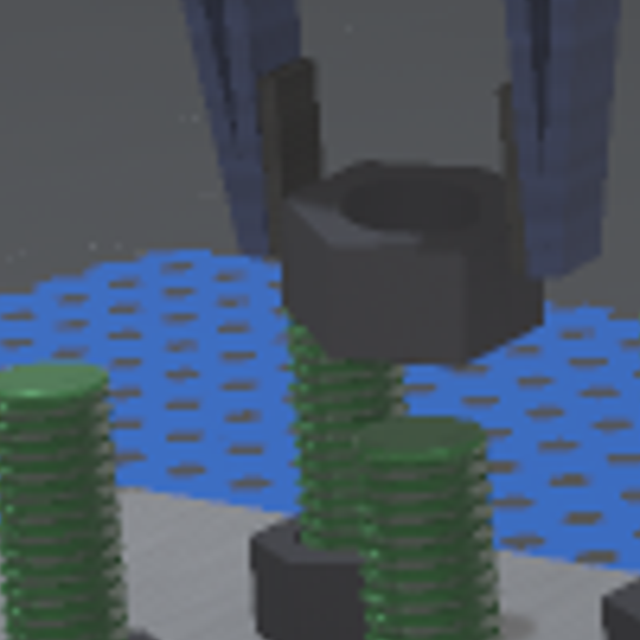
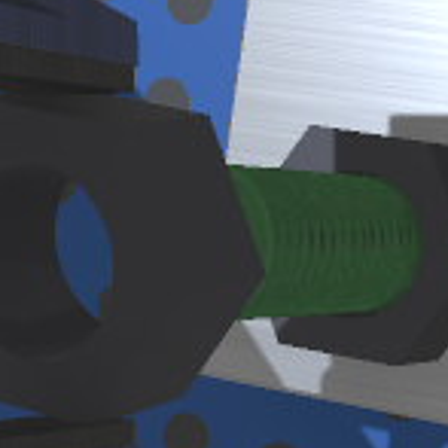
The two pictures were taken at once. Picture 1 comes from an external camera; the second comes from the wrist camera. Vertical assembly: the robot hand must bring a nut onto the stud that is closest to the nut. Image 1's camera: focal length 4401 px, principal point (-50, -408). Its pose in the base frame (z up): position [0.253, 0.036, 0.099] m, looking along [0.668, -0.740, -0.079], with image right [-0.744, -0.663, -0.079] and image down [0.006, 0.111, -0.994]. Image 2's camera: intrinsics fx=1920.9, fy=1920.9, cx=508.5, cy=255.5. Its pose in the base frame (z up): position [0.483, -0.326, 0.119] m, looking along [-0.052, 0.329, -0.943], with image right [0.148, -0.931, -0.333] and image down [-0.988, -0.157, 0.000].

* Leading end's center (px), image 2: (130, 241)
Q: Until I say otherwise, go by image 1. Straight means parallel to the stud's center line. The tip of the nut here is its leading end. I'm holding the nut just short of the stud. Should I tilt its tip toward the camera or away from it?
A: Toward the camera.
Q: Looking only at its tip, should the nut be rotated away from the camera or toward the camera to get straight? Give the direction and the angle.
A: Toward the camera, 9°
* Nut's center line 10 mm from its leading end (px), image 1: (412, 208)
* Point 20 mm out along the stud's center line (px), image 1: (403, 201)
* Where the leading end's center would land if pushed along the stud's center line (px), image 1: (420, 432)
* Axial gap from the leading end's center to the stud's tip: 9.9 mm
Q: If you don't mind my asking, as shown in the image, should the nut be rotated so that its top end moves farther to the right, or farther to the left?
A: Its top end should move 4° farther to the left.
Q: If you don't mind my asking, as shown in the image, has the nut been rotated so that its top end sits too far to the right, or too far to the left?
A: Its top end sits 4° too far to the right.
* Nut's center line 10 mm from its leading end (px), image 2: (33, 261)
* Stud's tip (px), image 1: (419, 433)
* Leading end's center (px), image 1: (412, 318)
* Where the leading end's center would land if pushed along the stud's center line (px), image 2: (201, 242)
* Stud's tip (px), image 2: (199, 242)
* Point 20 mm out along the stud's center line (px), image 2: (44, 239)
